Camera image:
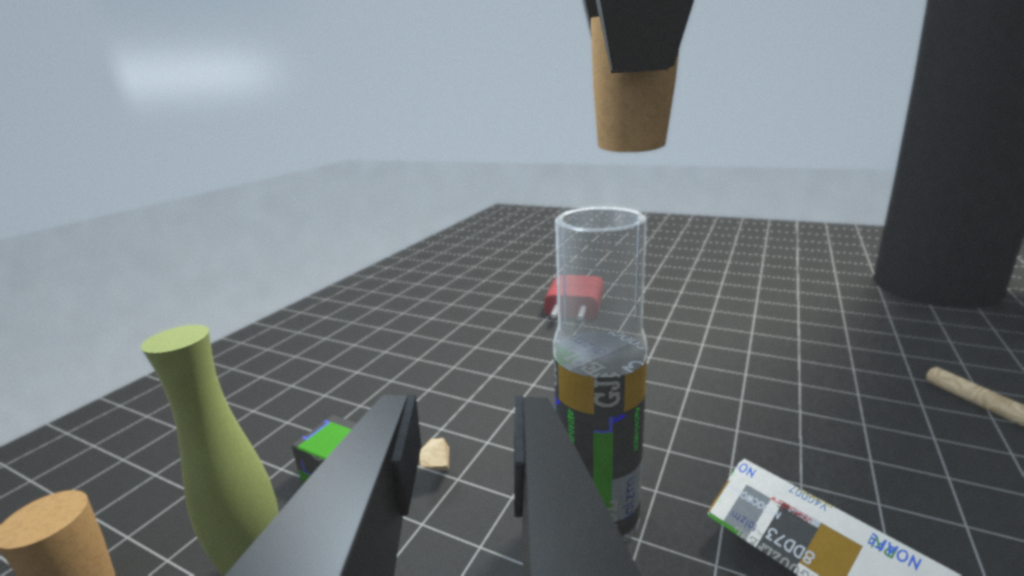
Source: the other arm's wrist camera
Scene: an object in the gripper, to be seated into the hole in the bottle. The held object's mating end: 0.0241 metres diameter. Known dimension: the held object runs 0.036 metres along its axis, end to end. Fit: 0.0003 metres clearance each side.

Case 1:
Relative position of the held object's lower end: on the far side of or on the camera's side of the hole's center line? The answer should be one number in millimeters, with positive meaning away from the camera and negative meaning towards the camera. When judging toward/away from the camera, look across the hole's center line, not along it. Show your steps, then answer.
Tip at (631, 144), hole at (600, 217)
Gap along the axis ≈ 21.6 mm
Pushed straight in, it lands at (629, 211)
Its miss has a component of 6.5 px away from the camera
Scale that way ≈ 0.78 px/mm
Offset = 6.5 / 0.78 = 8.3 mm
Answer: 8.3
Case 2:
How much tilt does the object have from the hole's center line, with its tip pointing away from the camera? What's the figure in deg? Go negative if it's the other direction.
6
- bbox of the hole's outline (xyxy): [561, 208, 639, 228]
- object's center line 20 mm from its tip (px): (634, 76)
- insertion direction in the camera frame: [0.06, 0.92, 0.38]
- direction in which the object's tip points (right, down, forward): [0.07, 0.88, 0.48]
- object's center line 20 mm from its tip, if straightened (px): (633, 75)
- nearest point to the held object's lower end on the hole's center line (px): (600, 148)
